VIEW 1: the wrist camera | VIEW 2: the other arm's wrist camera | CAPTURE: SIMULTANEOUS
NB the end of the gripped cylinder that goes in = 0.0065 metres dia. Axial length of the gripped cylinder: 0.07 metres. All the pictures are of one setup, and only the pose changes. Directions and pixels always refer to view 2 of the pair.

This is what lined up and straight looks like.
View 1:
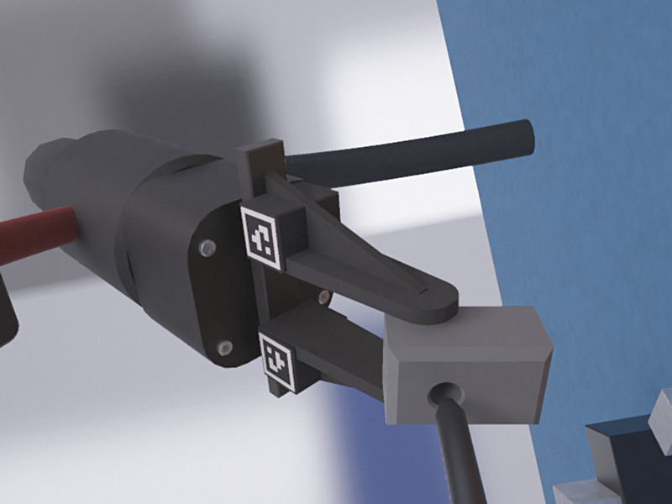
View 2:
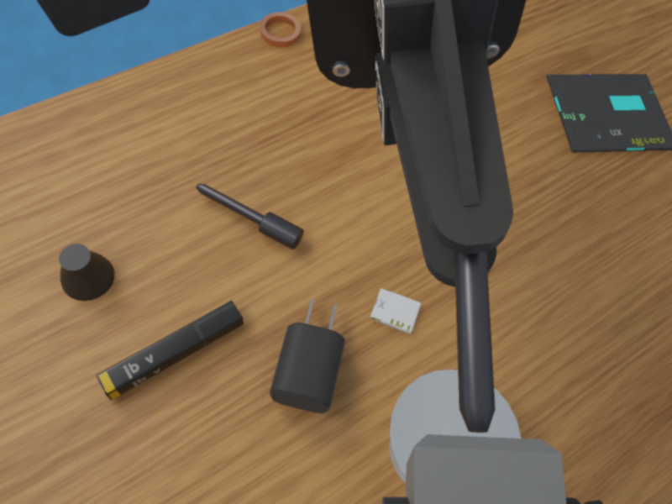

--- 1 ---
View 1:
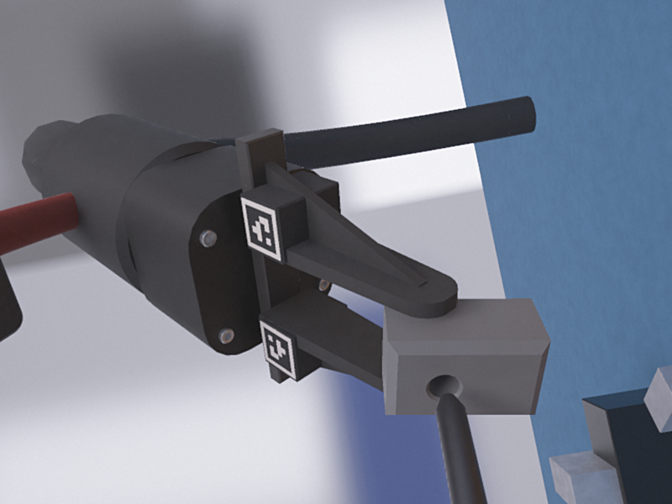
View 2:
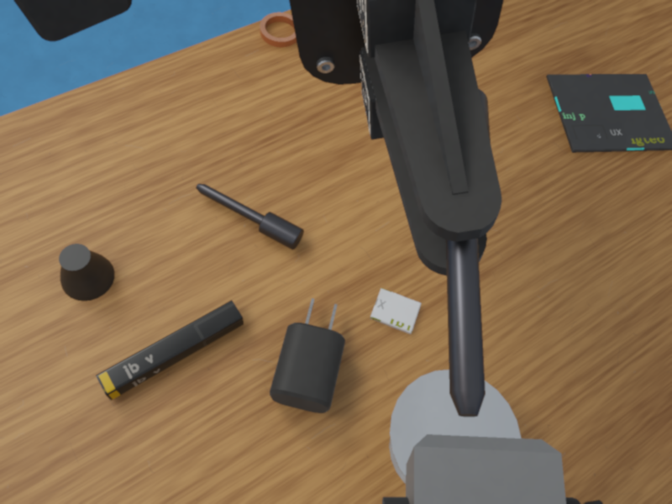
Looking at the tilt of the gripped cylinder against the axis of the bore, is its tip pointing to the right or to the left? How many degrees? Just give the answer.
0°
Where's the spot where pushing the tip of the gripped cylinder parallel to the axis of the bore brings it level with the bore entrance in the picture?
[469, 444]

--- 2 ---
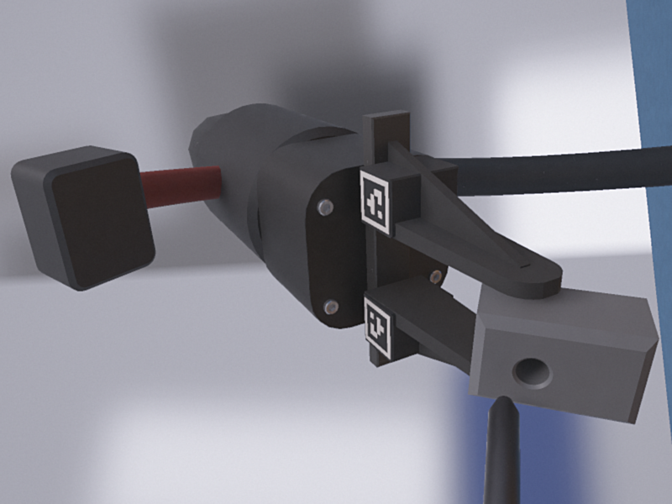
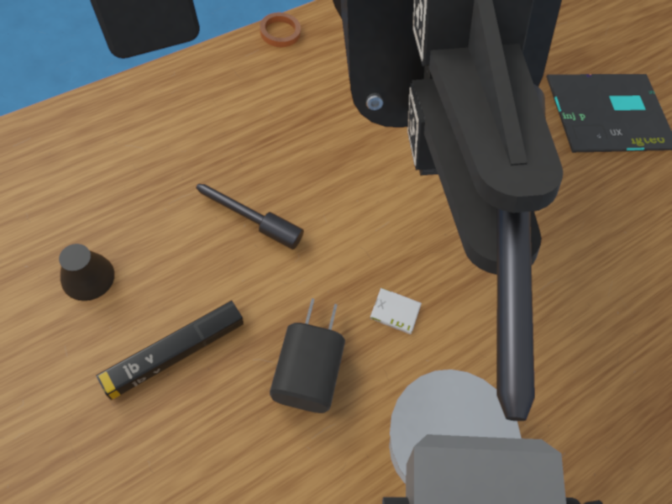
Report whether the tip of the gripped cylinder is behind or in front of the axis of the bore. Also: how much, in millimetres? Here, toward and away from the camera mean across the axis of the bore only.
4 mm in front
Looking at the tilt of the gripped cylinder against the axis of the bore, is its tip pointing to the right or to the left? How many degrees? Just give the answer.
3° left
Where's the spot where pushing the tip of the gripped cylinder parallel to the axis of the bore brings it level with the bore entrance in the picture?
[517, 442]
